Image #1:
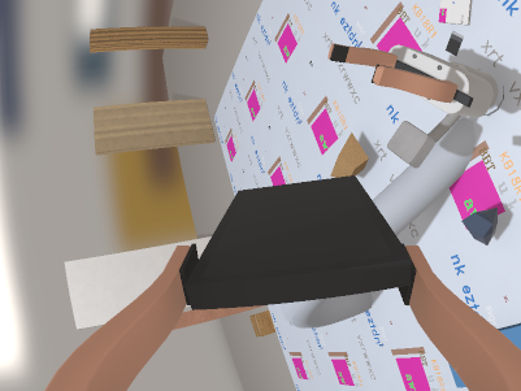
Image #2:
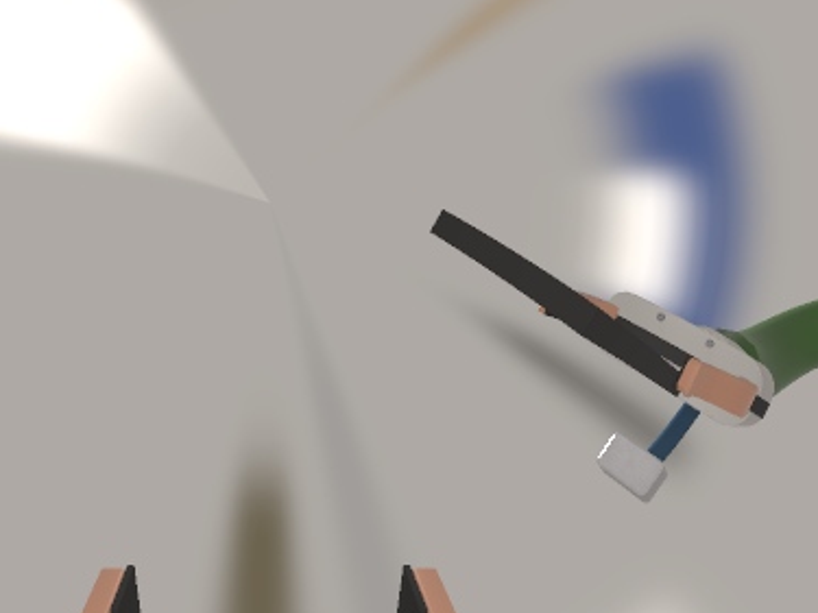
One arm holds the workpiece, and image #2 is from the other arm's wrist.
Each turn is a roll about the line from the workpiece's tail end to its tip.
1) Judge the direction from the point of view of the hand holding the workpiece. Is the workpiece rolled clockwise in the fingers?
No
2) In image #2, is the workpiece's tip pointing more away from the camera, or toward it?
Toward
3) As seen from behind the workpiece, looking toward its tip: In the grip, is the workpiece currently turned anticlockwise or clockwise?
Anticlockwise
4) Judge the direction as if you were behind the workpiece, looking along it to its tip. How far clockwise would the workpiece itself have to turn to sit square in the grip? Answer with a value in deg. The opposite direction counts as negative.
+8
